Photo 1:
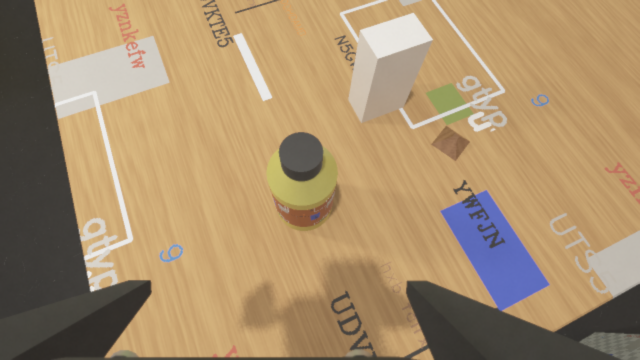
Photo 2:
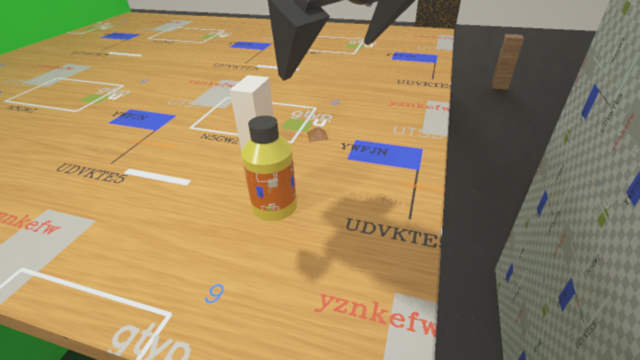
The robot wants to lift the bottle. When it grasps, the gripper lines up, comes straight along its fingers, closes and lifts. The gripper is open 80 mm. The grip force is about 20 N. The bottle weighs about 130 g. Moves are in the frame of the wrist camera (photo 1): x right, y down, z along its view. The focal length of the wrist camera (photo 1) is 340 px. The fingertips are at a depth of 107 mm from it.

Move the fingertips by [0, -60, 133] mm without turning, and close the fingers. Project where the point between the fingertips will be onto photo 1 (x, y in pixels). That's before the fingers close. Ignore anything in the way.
[302, 142]

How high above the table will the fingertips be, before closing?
84 mm

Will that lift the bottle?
Yes

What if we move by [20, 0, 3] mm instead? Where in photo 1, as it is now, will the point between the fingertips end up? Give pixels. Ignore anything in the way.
[344, 283]

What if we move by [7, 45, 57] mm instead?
[308, 342]

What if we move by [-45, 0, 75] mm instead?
[212, 242]
